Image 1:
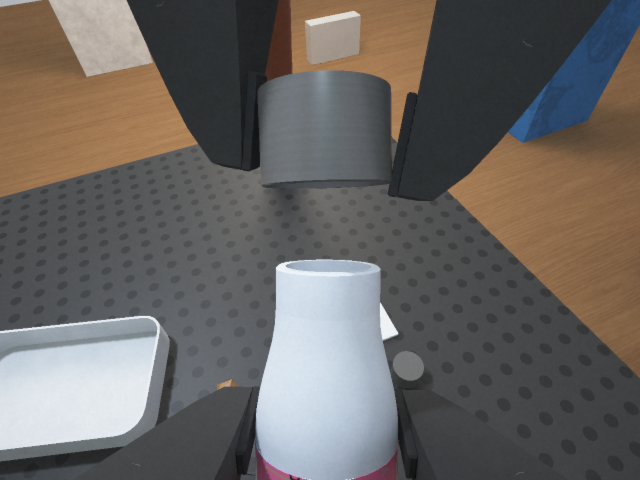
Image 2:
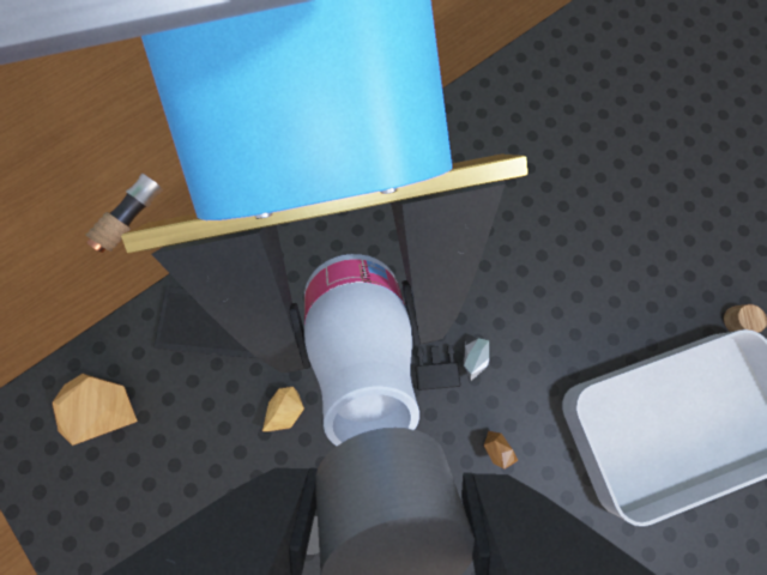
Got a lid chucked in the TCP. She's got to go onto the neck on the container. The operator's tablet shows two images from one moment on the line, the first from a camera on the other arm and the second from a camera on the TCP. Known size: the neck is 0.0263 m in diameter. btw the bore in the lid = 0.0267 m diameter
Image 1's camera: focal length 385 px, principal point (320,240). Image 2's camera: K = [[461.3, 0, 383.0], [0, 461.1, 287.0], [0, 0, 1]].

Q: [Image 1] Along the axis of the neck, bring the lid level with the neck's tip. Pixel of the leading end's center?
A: (325,268)

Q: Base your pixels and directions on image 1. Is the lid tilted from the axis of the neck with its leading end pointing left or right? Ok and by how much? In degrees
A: 2 deg right

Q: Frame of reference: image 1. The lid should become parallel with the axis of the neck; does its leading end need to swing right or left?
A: left

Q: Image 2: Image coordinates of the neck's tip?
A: (372,423)

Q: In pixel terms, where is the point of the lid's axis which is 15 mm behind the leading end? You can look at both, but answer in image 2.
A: (394,535)

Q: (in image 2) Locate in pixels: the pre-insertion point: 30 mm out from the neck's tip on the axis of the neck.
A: (389,529)

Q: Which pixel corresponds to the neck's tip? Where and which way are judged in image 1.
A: (328,265)

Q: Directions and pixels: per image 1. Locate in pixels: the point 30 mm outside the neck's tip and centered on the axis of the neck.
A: (329,145)

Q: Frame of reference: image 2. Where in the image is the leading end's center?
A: (381,473)

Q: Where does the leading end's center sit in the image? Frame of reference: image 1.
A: (326,185)

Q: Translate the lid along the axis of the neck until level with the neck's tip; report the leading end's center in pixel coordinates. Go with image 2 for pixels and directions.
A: (371,408)

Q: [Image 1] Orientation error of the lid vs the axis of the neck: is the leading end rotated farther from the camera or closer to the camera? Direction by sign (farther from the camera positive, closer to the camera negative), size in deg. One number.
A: 1

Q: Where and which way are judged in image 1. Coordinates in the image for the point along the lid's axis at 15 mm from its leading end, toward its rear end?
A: (324,120)

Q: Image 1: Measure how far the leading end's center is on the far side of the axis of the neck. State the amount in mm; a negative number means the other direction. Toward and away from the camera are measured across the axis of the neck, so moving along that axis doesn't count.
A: -5.5
